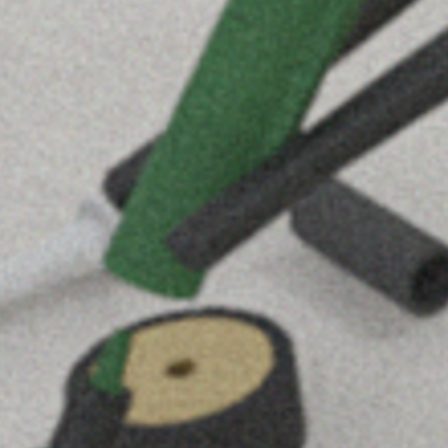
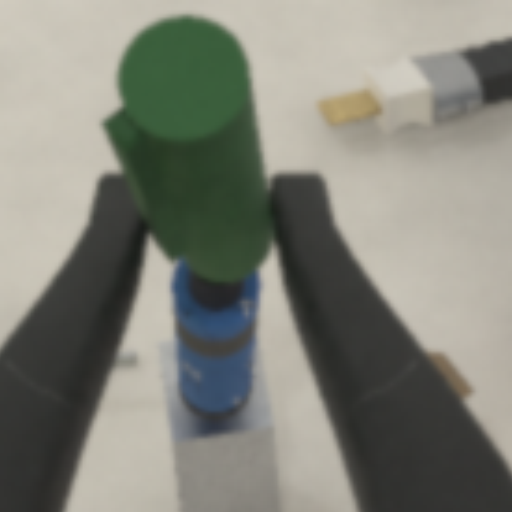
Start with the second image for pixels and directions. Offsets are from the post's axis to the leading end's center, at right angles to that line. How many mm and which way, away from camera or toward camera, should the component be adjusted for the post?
1 mm away from the camera.

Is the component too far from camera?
No

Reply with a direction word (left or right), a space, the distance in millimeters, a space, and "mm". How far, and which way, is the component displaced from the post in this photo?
right 1 mm

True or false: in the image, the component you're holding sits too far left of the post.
False

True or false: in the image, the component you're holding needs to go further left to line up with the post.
True

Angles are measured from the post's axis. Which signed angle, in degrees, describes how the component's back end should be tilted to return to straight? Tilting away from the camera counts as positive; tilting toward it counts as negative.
+4°

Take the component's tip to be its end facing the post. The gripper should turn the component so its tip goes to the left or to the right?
So the tip goes to the left.

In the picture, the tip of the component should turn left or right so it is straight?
left
